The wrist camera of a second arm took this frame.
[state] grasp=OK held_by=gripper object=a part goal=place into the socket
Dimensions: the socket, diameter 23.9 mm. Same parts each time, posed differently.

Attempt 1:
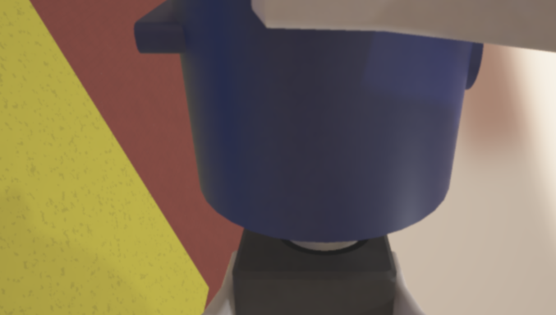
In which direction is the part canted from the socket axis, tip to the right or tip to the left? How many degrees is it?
1° right
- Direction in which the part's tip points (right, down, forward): [0.00, 0.85, 0.52]

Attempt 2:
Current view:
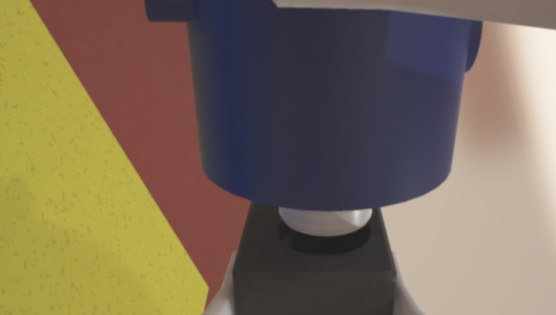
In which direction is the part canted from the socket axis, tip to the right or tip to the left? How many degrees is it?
0°
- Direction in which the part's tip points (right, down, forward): [-0.01, 0.90, 0.44]

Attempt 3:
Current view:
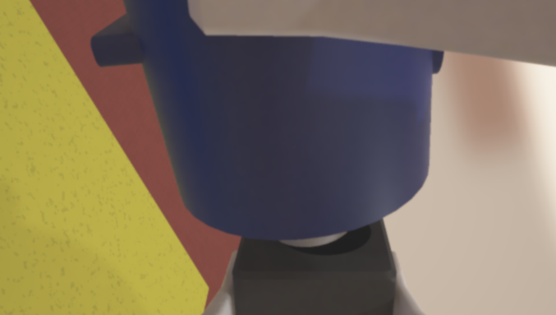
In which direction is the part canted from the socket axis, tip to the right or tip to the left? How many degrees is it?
6° right
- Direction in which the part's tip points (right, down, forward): [0.09, 0.84, 0.53]

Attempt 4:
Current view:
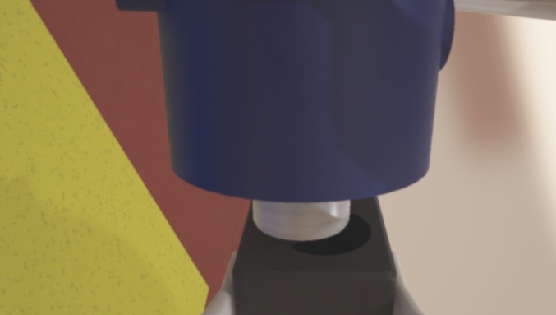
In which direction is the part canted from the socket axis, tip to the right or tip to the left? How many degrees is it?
0°
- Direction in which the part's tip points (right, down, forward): [-0.02, 0.94, 0.35]

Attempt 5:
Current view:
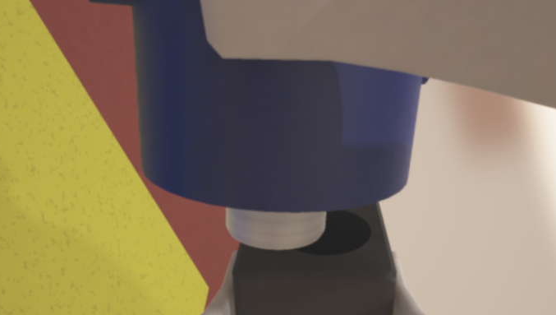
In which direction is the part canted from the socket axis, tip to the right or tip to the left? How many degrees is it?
4° left
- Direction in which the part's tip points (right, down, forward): [-0.07, 0.94, 0.34]

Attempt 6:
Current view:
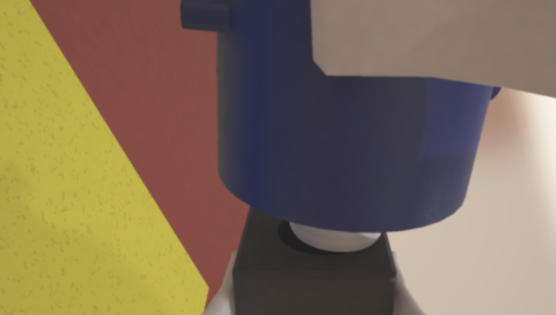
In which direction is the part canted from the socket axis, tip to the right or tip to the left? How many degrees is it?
4° left
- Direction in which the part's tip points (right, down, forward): [-0.09, 0.89, 0.44]

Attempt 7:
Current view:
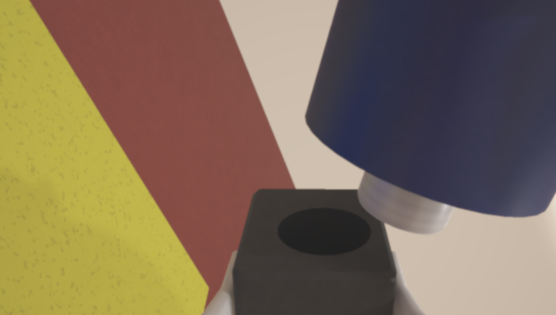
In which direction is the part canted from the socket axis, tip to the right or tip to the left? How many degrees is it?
16° left
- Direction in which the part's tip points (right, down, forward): [-0.28, 0.87, 0.41]

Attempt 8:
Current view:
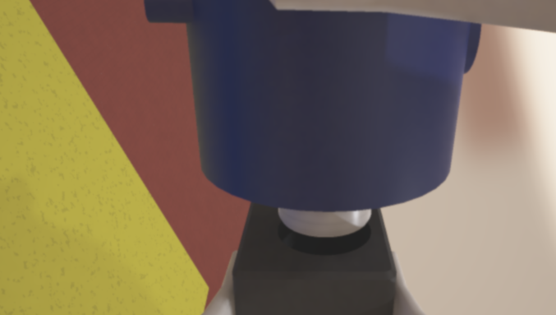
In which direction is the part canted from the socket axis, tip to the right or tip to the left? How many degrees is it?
0°
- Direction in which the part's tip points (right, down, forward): [-0.01, 0.90, 0.43]
